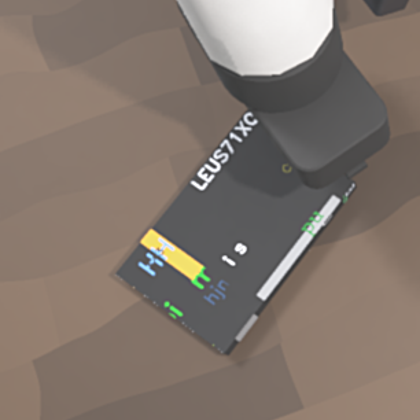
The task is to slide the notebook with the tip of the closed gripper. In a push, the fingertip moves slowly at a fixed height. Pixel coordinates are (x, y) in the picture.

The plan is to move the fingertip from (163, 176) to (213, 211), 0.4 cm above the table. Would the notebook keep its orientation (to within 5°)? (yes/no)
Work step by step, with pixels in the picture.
In the picture, it goes mostly right.
The center of mass is at (238, 229).
The push's line passes through the center of mass.
Pushing right, through the center of mass, slides it with almost no turn.
Answer: yes
